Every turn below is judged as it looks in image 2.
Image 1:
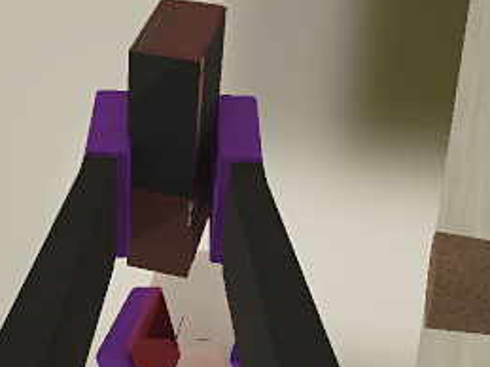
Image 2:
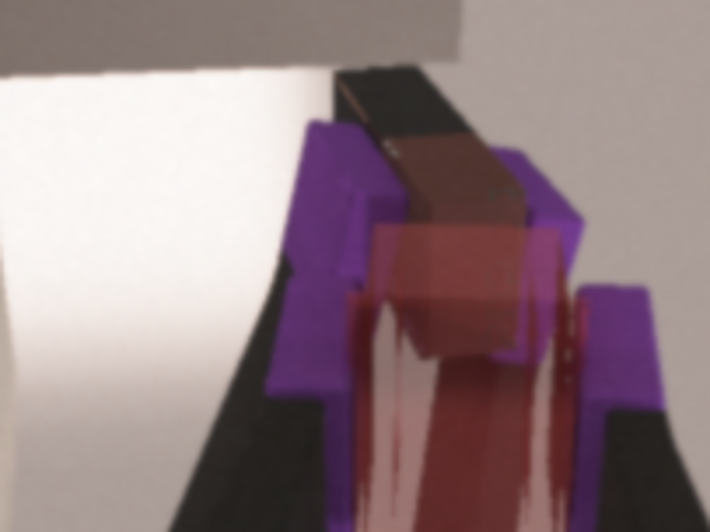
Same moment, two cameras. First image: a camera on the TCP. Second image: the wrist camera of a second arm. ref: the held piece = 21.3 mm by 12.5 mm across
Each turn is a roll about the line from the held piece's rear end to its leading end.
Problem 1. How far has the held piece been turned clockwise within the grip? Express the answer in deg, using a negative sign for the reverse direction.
-12.8
